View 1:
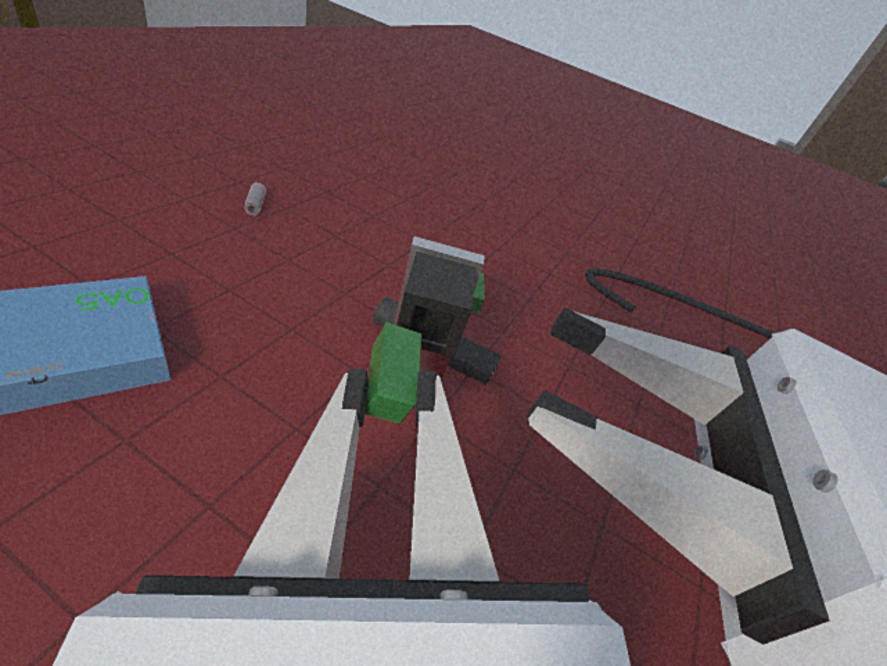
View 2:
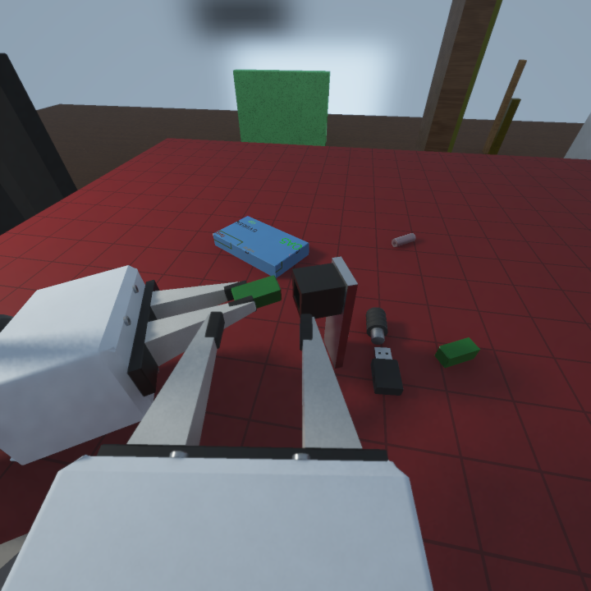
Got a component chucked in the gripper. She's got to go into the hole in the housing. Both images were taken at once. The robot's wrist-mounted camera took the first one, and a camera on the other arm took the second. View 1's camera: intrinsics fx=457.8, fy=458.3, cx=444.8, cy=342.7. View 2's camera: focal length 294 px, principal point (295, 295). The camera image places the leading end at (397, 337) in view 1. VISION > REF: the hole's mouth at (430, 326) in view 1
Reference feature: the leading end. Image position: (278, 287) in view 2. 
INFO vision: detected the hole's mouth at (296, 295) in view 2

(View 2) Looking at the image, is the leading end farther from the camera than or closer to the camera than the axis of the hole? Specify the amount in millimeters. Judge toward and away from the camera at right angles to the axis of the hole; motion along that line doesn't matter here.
farther, 8 mm
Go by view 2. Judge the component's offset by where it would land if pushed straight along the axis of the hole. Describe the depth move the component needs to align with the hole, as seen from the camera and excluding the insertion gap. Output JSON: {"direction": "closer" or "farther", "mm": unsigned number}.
{"direction": "closer", "mm": 8}
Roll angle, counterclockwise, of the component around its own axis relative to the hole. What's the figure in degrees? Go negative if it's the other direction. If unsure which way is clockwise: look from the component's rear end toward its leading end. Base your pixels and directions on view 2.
-13
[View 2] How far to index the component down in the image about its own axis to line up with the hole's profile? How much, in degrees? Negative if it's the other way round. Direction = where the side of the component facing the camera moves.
-13
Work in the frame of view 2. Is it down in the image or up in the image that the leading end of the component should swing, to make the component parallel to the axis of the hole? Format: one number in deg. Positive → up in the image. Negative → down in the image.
-8
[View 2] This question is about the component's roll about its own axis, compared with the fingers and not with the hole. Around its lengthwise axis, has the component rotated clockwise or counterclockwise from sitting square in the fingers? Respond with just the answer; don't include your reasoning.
clockwise
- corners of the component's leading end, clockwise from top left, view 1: (387, 322), (418, 333), (405, 352), (376, 342)
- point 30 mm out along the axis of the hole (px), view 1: (417, 390)
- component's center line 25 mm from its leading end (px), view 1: (390, 401)
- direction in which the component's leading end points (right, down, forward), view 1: [0.01, -0.74, 0.67]
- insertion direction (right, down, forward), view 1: [0.10, -0.66, 0.75]
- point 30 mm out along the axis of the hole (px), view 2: (247, 303)
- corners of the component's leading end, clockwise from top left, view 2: (275, 276), (280, 289), (281, 298), (276, 286)
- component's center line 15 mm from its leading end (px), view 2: (255, 294)
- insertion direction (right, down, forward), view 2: [0.97, -0.16, 0.17]
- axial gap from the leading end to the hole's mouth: 9 mm
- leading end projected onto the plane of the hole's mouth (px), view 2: (292, 285)
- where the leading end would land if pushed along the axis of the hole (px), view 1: (401, 320)
